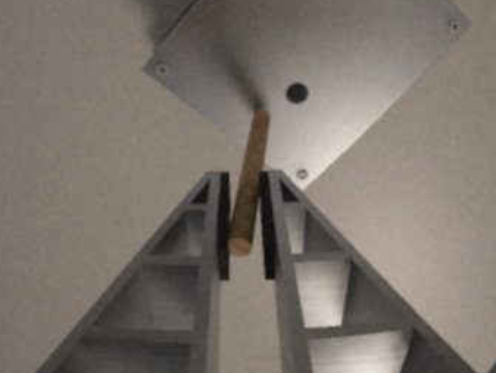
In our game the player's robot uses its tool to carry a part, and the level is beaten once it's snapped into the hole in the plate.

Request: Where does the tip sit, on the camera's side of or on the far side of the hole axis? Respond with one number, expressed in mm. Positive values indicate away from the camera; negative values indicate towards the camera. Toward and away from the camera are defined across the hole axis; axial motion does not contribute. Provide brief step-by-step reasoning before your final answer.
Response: Tip at (261, 117), hole at (296, 93)
Gap along the axis ≈ 2.8 mm
Pushed straight in, it lands at (261, 113)
Its miss has a component of 13.5 px away from the camera
Scale that way ≈ 2.63 px/mm
Offset = 13.5 / 2.63 = 5.1 mm
Final answer: 5.1

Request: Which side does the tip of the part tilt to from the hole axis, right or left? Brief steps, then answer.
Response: Tip at (261, 117)
50 mm back along its center line: (244, 213)
If it were straight, that would be at (269, 205)
The difference has a component of 26.2 px left
At about 3.98 px/mm, that's 26.2 / 3.98 = 6.6 mm
Its rear end leans asin(6.6 / 50) = 8° that way, so its tip points right
Final answer: right

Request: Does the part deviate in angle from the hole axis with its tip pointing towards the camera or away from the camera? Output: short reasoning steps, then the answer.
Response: Tip at (261, 117)
50 mm back along its center line: (244, 213)
If it were straight, that would be at (269, 205)
The difference has a component of 4.6 px away from the camera
At about 3.15 px/mm, that's 4.6 / 3.15 = 1.5 mm
Its rear end leans asin(1.5 / 50) = 2° that way, so its tip points towards the camera
Final answer: towards
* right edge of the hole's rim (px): (307, 91)
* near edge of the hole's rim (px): (295, 84)
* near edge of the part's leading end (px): (260, 109)
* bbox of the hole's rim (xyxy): [286, 84, 307, 103]
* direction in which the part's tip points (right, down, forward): [0.07, -0.43, 0.90]
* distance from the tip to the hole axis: 14.2 mm
